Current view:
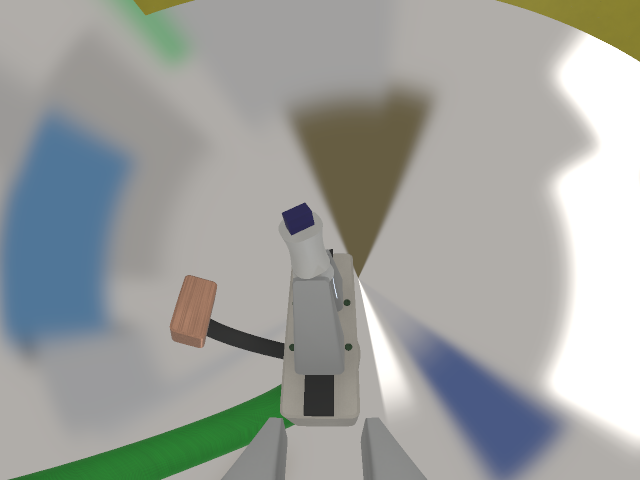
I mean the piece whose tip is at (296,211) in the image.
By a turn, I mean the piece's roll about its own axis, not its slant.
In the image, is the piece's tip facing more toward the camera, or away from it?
Toward
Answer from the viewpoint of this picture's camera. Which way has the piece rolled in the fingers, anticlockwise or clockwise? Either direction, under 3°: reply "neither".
Anticlockwise
